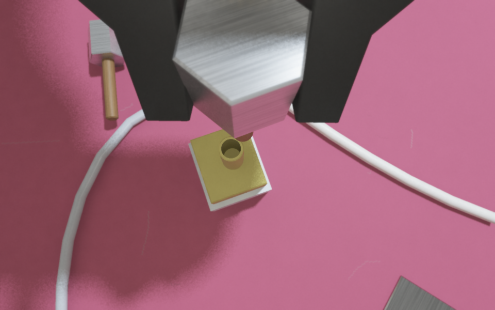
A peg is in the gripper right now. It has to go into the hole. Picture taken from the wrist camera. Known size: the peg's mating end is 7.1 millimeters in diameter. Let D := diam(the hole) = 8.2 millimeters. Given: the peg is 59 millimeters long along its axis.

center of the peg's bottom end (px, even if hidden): (242,131)
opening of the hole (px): (231,148)
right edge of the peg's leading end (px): (251,131)
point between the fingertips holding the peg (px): (243,99)
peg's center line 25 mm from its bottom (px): (242,107)
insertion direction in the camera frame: [-0.02, 0.16, 0.99]
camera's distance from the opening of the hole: 13.2 cm
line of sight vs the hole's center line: 11°
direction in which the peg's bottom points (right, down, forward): [-0.02, 0.16, 0.99]
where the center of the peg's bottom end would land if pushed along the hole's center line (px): (242,147)
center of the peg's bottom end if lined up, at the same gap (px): (228,133)
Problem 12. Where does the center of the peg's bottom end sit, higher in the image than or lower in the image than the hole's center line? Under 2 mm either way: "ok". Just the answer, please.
ok
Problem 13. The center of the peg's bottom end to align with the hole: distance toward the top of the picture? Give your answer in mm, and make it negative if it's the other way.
-1
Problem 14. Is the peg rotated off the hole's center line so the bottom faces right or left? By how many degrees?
0°
